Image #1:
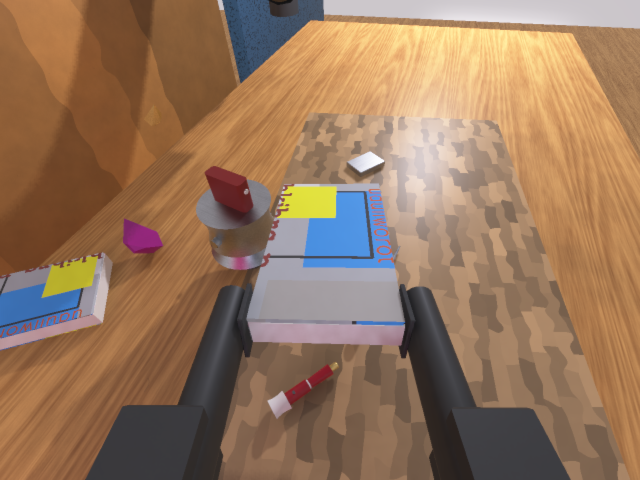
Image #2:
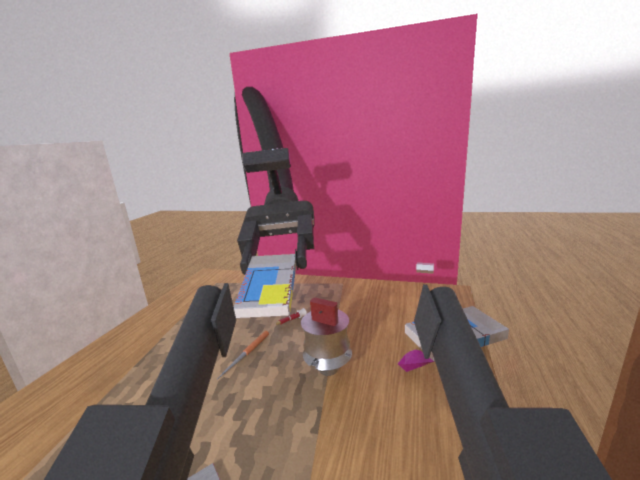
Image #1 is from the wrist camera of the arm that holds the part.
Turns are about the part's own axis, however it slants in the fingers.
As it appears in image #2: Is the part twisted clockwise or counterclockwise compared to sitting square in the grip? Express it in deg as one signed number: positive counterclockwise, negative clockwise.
-2
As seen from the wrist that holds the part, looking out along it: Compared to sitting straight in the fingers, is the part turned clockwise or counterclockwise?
counterclockwise
